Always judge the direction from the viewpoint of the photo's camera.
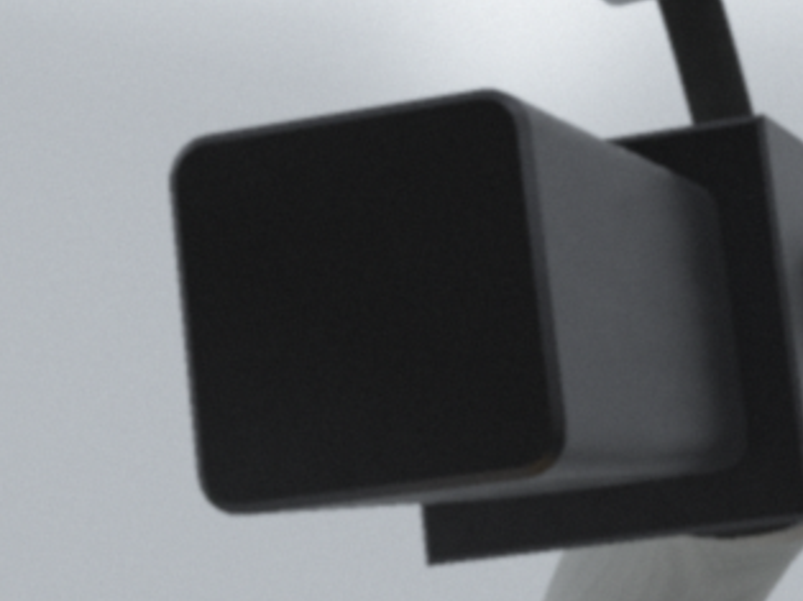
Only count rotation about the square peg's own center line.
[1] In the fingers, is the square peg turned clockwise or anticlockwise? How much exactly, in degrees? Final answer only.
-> clockwise, 4.8°
